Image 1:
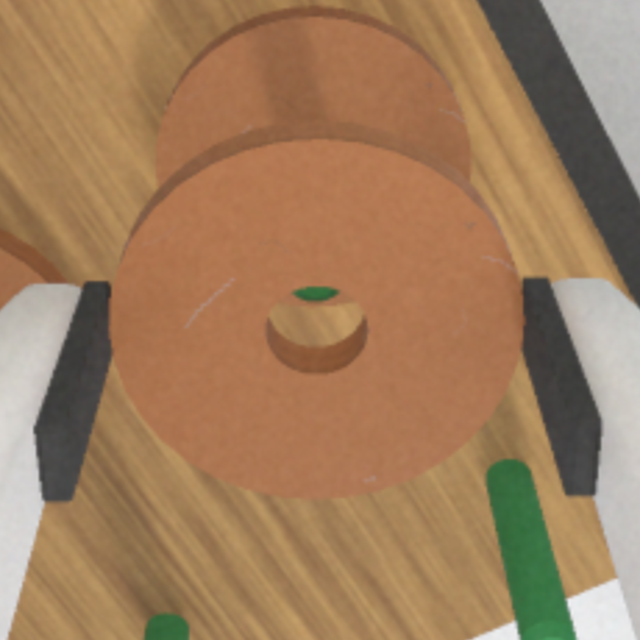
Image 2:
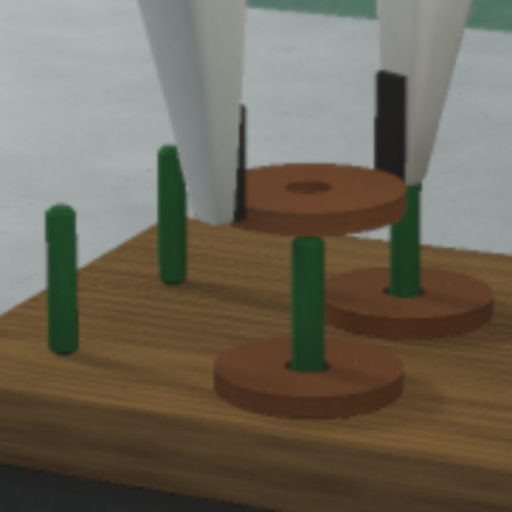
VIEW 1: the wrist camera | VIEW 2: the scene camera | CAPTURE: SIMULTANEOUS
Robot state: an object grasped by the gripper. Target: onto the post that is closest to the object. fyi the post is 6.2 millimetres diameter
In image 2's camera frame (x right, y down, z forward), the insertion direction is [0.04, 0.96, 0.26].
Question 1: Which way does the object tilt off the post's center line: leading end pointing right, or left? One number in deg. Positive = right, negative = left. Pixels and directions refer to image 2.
0
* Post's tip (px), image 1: (315, 279)
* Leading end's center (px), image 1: (316, 304)
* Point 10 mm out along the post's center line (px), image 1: (316, 336)
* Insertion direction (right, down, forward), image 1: [0.00, -0.38, 0.93]
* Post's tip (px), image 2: (308, 235)
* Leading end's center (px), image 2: (309, 210)
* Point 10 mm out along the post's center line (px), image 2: (308, 184)
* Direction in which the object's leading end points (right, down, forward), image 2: [0.05, 0.96, 0.26]
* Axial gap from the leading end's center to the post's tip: 5.0 mm
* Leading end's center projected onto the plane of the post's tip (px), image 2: (309, 236)
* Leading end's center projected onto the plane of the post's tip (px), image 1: (315, 277)
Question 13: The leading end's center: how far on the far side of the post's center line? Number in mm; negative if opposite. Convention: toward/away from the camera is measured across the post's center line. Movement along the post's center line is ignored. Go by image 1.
-0.2
